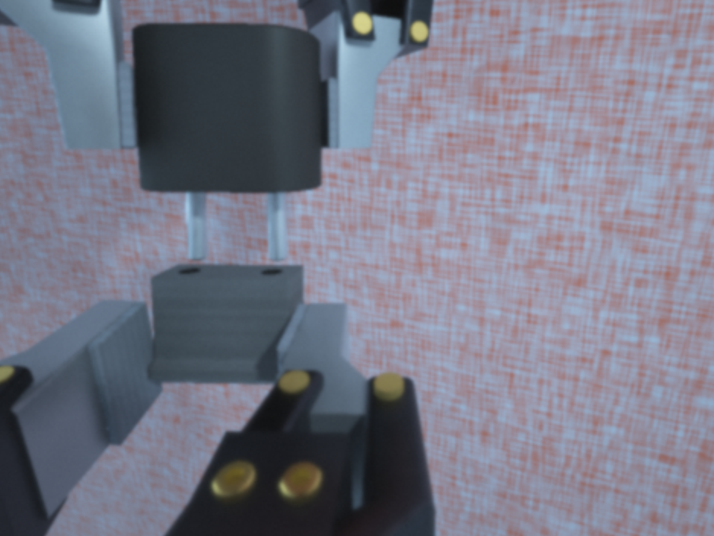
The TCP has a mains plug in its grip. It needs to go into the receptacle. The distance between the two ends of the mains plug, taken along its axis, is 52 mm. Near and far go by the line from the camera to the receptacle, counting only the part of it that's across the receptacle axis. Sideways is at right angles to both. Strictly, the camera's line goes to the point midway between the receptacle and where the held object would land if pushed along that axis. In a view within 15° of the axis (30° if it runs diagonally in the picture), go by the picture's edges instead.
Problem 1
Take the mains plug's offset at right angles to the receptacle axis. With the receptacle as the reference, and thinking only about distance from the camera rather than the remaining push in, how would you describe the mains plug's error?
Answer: Further from the camera than the target
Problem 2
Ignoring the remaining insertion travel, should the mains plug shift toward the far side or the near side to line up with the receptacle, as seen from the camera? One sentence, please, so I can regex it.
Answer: It should shift toward the near side.
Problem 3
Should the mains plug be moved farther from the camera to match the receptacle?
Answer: No
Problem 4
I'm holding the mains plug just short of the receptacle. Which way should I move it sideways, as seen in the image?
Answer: Left.
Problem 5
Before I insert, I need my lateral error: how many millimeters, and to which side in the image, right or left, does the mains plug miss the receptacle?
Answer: 2 mm, right
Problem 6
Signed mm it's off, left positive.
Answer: -2 mm
